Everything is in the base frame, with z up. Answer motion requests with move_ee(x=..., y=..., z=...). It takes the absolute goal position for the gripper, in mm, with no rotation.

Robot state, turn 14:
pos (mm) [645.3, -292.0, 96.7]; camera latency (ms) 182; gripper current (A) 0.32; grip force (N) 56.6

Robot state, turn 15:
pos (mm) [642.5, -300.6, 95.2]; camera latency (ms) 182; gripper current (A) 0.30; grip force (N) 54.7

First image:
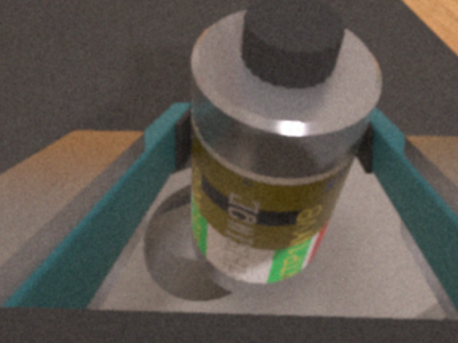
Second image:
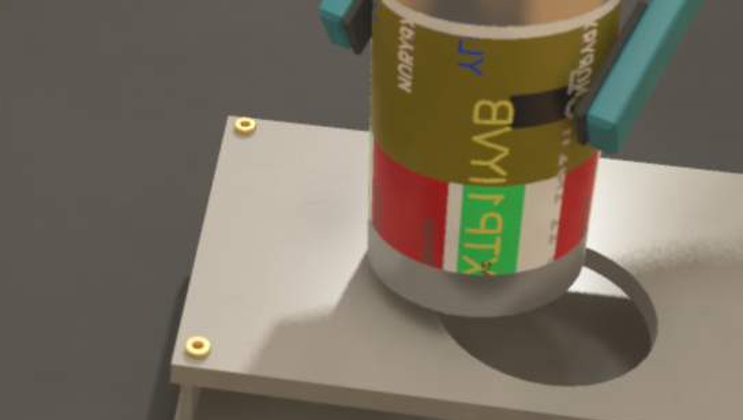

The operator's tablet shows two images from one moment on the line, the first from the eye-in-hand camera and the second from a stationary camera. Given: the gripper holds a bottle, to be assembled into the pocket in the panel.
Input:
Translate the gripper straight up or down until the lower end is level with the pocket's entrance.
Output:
move_ee(x=642.5, y=-300.6, z=90.5)
